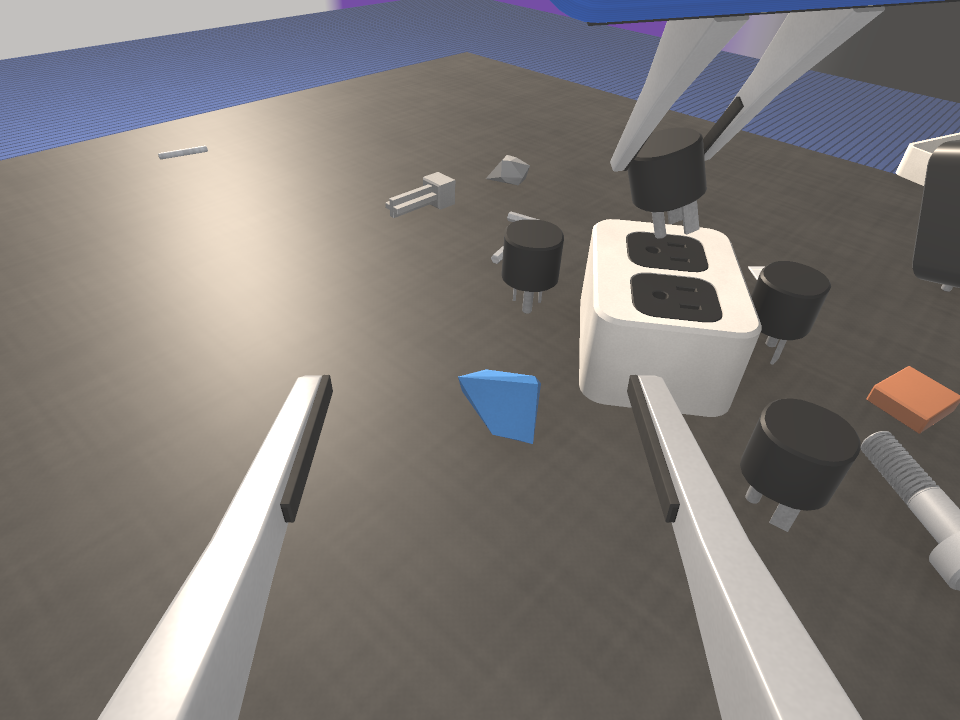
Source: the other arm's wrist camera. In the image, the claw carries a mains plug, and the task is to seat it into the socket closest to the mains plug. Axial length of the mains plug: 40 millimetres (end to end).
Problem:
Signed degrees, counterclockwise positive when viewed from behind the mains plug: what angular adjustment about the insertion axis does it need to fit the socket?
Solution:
-24
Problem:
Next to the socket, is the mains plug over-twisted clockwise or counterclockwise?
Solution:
counterclockwise
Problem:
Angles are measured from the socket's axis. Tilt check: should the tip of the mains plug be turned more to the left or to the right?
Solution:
left
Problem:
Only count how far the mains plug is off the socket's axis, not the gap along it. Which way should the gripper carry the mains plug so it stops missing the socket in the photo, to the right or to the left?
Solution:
It should carry it to the left.
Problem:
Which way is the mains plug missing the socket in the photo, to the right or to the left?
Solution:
It's missing it to the right.
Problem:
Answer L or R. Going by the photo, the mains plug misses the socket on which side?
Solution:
R
